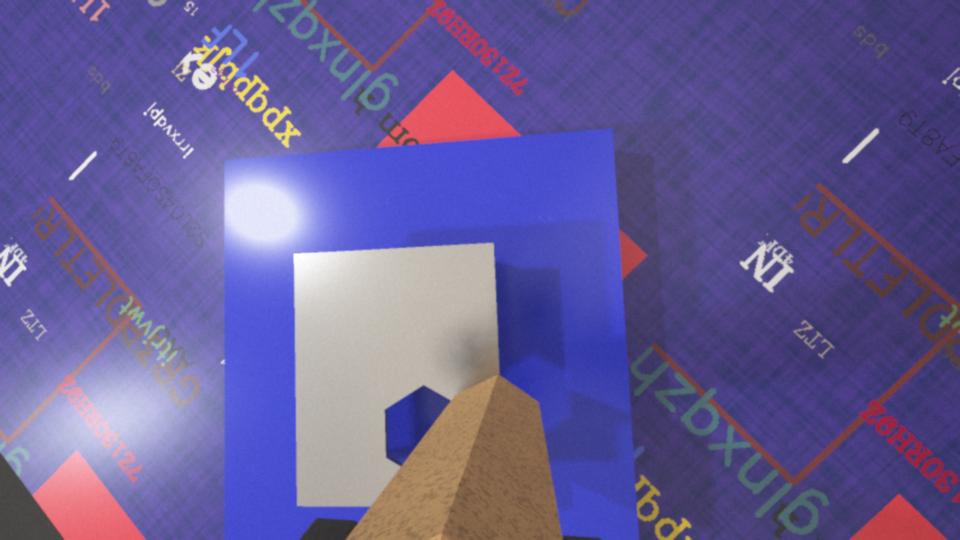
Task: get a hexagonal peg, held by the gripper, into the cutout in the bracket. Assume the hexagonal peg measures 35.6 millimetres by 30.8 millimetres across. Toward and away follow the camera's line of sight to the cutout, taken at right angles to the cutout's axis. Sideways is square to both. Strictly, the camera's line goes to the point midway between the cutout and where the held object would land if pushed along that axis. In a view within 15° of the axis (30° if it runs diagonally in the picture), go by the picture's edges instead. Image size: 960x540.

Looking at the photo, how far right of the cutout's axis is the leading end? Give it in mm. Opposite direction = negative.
20.0
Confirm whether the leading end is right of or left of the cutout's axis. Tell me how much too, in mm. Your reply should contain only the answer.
20.0 mm right
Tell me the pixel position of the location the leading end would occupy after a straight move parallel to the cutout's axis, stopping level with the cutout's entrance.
(495, 421)
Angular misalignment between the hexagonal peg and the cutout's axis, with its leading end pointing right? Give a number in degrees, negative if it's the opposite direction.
-1
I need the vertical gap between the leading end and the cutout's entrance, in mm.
0.6
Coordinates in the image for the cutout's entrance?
(425, 433)
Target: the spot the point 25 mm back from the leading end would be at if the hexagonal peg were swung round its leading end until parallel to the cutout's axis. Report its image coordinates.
(488, 441)
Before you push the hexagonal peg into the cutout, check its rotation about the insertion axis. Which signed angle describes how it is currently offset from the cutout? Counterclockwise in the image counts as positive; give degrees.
-6°
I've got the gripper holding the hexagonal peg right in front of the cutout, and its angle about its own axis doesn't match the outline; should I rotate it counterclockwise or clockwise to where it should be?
Rotate it 6° counterclockwise.
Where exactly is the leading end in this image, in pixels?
(495, 422)
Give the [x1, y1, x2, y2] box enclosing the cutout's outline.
[384, 387, 466, 478]
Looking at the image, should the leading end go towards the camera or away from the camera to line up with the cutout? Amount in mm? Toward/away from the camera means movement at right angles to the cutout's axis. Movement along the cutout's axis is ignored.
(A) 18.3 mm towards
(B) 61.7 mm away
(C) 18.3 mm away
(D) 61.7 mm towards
C
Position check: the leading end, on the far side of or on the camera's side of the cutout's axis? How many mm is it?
18.3 mm to the camera's side
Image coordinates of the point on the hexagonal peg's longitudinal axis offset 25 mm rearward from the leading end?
(490, 441)
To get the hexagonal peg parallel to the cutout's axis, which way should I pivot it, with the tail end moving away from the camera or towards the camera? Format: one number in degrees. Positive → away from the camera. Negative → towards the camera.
1
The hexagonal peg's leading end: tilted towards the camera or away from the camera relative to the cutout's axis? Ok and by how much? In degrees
1° away
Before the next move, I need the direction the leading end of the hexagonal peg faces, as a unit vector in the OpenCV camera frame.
[0.09, 0.08, 0.99]
